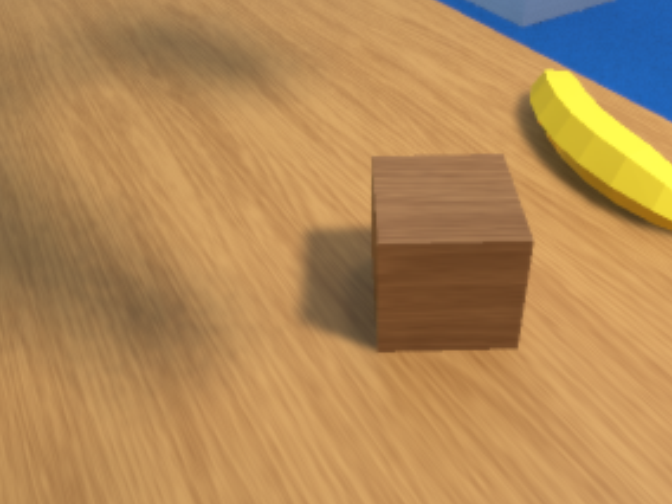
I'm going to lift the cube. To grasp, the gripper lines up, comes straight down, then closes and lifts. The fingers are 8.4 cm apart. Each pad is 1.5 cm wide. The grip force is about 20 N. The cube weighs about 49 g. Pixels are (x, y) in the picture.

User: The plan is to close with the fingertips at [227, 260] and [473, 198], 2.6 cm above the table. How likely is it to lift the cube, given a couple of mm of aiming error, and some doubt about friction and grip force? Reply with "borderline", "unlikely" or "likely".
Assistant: unlikely
